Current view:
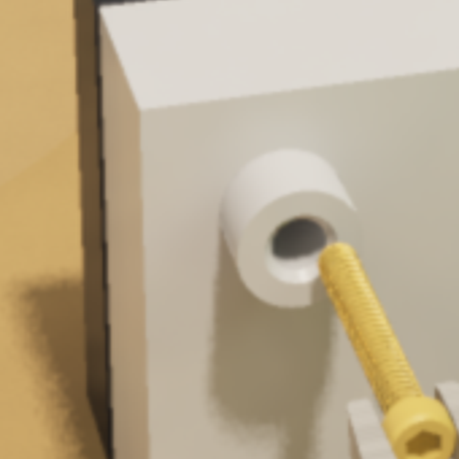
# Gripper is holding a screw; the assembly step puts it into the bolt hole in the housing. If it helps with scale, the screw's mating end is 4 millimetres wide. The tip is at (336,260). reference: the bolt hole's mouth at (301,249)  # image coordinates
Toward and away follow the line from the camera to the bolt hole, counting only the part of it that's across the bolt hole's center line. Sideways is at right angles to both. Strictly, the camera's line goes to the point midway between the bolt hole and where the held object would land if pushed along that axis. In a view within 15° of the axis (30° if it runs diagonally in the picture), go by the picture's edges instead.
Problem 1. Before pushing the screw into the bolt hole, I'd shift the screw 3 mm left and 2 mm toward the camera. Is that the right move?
Yes. It's already straight, so go ahead.
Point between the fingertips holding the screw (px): (401,410)
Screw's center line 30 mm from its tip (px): (418,437)
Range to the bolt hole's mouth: 30.2 cm
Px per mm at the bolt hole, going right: 10.7
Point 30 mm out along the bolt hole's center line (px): (380,421)
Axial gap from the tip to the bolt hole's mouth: 1 mm
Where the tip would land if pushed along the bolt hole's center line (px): (333,254)
